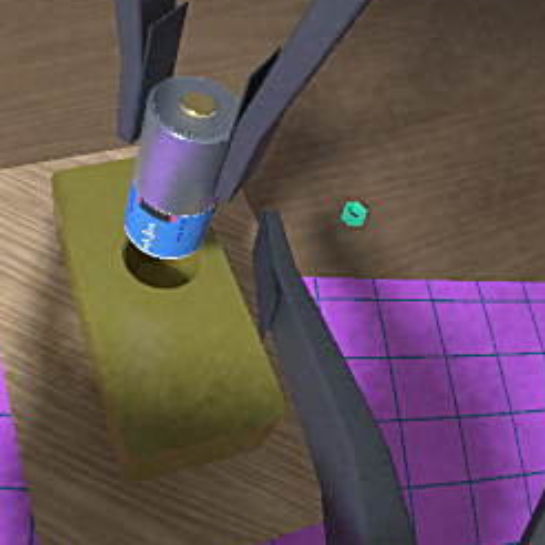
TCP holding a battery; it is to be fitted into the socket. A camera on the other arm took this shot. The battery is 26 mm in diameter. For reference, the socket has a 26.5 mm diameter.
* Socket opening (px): (163, 253)
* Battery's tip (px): (165, 225)
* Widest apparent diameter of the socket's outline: 78 px
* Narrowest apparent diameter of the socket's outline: 63 px
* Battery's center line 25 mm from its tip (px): (180, 171)
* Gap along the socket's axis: 18 mm
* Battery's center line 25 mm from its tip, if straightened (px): (173, 172)
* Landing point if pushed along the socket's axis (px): (160, 258)
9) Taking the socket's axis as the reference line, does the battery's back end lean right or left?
Right
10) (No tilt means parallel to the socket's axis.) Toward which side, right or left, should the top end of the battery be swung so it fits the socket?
left
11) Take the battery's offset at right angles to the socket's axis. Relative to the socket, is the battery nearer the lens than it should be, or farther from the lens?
Nearer
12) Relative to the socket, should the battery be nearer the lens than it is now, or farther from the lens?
Farther
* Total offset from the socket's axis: 2 mm
